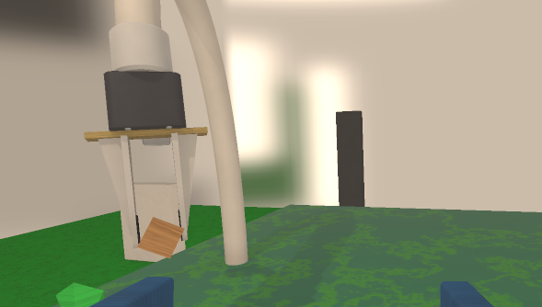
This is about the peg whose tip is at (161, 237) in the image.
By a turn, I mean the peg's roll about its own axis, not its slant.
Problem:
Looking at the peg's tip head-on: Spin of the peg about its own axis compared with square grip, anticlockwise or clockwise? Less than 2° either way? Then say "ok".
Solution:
Clockwise

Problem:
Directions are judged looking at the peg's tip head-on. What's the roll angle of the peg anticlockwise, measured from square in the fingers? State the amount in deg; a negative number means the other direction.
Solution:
-31

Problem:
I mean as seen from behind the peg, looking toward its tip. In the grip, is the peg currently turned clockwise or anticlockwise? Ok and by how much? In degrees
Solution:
31° anticlockwise

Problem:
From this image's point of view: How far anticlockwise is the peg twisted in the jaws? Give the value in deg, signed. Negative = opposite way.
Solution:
-31
